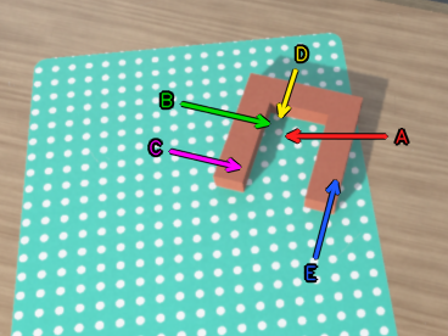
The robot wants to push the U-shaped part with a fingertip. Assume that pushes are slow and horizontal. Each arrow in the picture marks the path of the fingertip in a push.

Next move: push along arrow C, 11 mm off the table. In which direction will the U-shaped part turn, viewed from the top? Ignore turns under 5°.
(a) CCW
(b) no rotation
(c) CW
a
